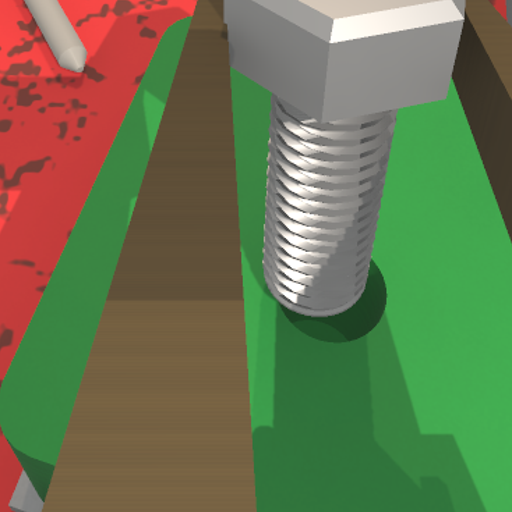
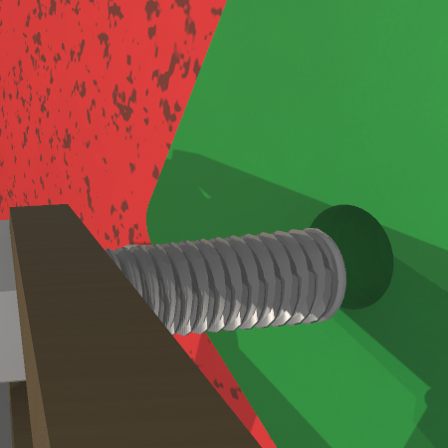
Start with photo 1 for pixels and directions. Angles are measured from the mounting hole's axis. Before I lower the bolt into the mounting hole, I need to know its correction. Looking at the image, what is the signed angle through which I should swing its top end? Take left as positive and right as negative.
-4°

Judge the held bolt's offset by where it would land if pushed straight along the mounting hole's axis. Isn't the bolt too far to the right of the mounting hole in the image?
No

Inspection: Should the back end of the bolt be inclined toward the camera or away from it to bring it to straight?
The back end should be inclined 9° toward the camera.

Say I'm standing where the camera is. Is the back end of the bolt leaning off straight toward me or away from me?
Away
